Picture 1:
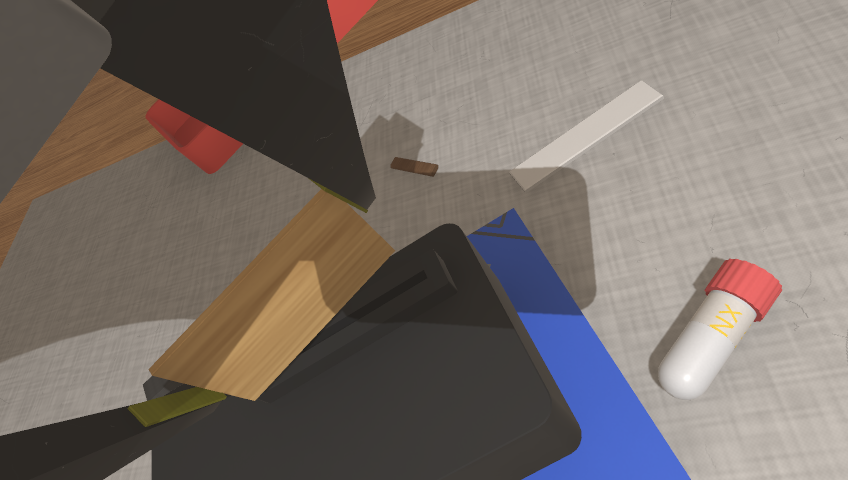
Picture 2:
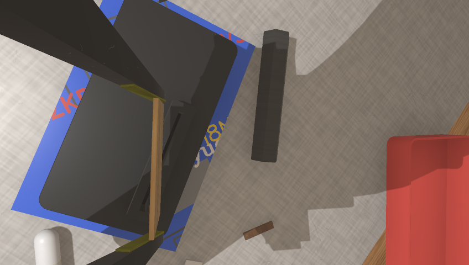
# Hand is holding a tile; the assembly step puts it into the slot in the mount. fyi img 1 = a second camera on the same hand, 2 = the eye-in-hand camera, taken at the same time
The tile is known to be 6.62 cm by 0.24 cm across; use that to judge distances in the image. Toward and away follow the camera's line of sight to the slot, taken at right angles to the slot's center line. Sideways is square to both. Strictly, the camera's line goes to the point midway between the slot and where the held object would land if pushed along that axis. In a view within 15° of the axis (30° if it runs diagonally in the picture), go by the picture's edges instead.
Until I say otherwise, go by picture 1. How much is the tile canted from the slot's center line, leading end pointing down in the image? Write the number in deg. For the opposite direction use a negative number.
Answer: -2
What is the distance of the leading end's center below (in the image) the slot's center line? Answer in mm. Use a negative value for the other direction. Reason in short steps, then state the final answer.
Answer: Leading end at (324,322), slot at (342,323)
Gap along the axis ≈ 9.5 mm
Pushed straight in, it lands at (340,332)
Its miss has a component of 8.8 px down in the image
Scale that way ≈ 2.99 px/mm
Offset = 8.8 / 2.99 = 2.9 mm
=> 2.9
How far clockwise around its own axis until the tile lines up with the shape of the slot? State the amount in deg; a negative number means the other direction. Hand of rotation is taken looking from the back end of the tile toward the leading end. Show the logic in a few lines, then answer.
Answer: Across its leading end, its midline runs from (254,397) to (392,249)
Matched to the slot, that would run from (243,369) to (409,273)
So it's rolled about 20° counterclockwise
=> 20
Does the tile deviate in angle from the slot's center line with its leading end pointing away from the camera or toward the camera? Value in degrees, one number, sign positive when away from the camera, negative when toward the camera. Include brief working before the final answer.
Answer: If it were straight, the tile would be seen about 43° from end-on
It's seen about 36° from end-on
Its back end leans 43 - 36 = 7° toward the camera, so its leading end points away from the camera
=> 7
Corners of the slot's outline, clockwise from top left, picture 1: (263,366), (423,269), (427,278), (265,375)
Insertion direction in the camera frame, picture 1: [0.43, 0.48, 0.76]
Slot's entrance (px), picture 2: (162,161)
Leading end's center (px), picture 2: (159,159)
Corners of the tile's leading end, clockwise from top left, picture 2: (159,105), (163,105), (160,212), (156,212)
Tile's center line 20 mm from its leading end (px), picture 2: (157,163)
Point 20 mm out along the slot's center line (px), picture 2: (164,165)
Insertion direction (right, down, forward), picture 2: [-0.30, -0.04, 0.95]
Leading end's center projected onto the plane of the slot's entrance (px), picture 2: (159,157)
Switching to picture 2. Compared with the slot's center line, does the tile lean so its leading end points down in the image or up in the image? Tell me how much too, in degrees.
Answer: 1° down
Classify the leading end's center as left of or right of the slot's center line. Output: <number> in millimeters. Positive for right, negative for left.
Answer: -1.8
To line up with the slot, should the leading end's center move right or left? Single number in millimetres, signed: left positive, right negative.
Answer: -1.8
